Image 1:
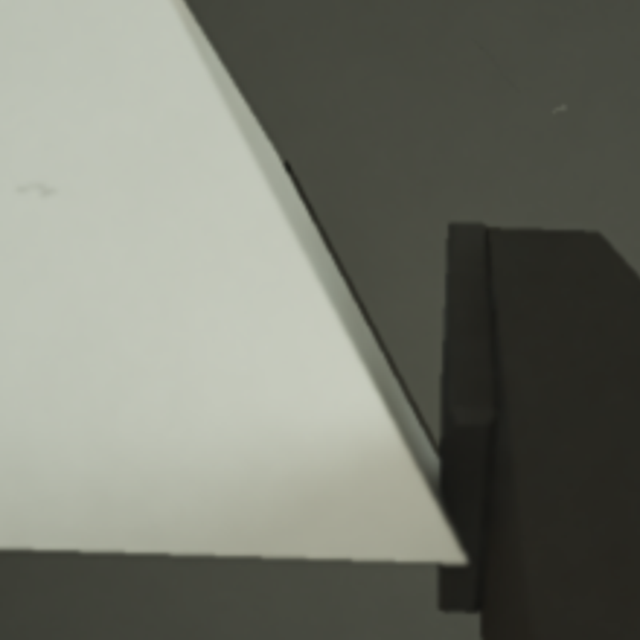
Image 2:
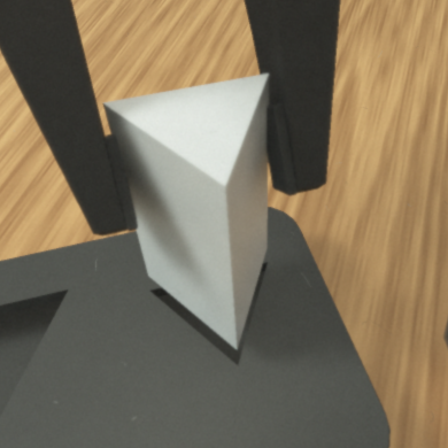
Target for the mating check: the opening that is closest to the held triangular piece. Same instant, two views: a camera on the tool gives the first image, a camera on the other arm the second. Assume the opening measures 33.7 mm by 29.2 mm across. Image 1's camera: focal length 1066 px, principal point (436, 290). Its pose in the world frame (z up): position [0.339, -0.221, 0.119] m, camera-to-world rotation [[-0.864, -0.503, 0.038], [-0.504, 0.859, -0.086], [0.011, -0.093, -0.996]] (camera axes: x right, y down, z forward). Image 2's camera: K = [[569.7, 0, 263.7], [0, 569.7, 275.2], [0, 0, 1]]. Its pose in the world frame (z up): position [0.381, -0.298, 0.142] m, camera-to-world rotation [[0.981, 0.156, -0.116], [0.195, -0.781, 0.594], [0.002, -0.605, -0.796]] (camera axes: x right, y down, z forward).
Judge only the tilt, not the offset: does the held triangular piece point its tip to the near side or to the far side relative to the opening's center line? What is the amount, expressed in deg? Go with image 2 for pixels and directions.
0°
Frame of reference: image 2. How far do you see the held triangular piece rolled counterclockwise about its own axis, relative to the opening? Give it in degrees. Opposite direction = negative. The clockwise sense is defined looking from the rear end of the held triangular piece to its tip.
0
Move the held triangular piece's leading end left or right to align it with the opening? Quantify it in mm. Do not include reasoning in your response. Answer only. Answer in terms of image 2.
left, 0.2 mm
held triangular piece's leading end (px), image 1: (265, 356)
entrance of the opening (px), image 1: (277, 358)
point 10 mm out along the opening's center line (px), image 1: (261, 355)
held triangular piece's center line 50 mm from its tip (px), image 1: (92, 315)
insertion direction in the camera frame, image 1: [-0.01, 0.09, 1.00]
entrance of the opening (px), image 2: (218, 303)
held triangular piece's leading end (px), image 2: (217, 288)
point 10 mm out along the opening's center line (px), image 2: (216, 281)
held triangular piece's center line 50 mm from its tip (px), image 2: (200, 133)
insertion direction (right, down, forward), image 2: [0.00, 0.60, 0.80]
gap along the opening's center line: 6.7 mm
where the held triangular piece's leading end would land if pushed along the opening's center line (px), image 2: (219, 303)
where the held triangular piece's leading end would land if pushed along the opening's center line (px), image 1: (275, 358)
